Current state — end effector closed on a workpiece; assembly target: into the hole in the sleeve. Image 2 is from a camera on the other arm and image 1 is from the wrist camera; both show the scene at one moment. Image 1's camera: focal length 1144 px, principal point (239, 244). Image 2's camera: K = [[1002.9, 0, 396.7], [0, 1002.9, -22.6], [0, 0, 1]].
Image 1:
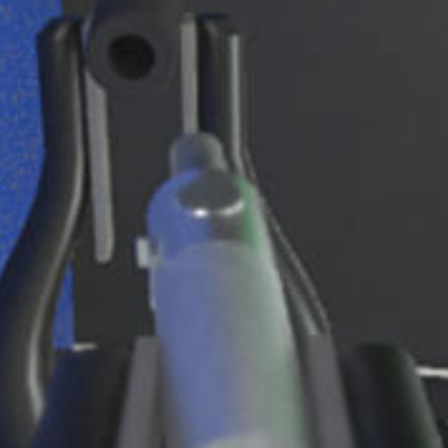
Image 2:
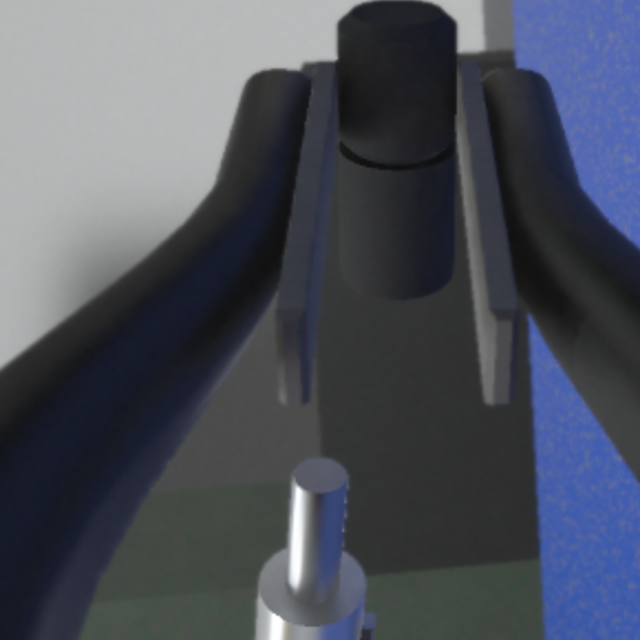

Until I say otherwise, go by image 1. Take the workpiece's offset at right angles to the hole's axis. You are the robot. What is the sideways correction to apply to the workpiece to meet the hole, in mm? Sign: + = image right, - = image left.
-8 mm
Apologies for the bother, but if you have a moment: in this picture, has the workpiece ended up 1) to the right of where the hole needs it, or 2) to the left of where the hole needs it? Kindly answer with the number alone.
1
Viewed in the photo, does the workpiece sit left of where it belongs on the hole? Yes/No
No
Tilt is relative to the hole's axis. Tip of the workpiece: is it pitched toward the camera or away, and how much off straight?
Toward, 3°
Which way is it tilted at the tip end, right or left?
left
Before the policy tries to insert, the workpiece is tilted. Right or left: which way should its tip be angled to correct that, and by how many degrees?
Right, 5 degrees
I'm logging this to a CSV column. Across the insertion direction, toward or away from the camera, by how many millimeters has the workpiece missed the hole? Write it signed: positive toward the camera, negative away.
-2
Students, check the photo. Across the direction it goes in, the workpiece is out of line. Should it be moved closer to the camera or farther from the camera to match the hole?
Closer
